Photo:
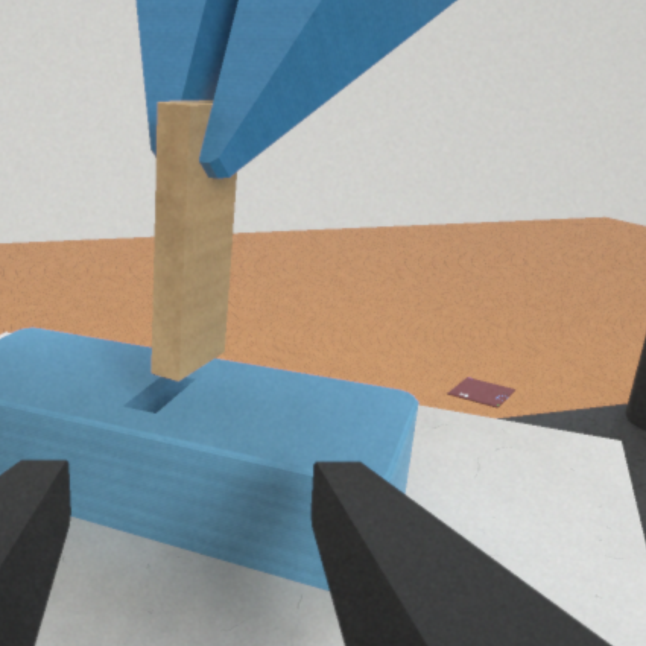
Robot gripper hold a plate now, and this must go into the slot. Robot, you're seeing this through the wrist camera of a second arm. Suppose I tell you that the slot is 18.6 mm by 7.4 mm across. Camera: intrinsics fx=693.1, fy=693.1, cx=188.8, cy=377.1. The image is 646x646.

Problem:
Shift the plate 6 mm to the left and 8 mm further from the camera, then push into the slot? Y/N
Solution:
No. Tilt the plate's rear end 2 degrees to the left, pivoting on its tip. Roll it 6 degrees anticlockwise, as seen from its rear end. Then make that move, and slide it straight in.
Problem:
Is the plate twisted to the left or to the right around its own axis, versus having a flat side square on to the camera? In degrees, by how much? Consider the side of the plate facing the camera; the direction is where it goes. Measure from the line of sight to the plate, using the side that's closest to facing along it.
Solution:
Left, 30 degrees
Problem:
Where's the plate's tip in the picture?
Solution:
(189, 363)
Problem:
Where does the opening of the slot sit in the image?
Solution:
(160, 392)
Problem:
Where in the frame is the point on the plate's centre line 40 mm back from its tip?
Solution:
(200, 138)
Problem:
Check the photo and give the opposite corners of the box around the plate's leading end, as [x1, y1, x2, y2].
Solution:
[151, 346, 224, 382]
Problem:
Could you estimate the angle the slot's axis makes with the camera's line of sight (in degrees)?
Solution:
66 degrees
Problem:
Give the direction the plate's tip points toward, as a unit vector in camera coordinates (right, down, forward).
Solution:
[-0.04, 0.91, 0.41]
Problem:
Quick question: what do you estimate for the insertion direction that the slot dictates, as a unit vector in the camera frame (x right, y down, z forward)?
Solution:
[0.00, 0.92, 0.39]
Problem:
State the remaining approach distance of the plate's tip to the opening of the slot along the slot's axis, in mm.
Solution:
10 mm
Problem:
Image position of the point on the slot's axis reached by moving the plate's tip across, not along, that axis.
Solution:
(160, 348)
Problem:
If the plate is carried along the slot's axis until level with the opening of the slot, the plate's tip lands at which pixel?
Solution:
(189, 409)
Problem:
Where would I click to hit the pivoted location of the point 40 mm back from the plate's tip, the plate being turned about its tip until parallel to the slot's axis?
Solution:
(190, 138)
